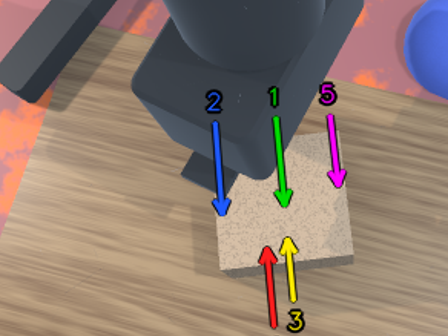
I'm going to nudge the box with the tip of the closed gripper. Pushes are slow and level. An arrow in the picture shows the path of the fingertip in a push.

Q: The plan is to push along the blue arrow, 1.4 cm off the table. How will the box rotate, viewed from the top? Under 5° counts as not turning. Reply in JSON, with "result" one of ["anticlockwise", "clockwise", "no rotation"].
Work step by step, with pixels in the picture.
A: The push goes from (215, 123) to (222, 213).
In the picture, it goes mostly down.
The center of mass is at (284, 206).
The push's line passes left of the center of mass.
Pushing down, left of the center of mass, turns it counterclockwise.
Answer: {"result": "anticlockwise"}
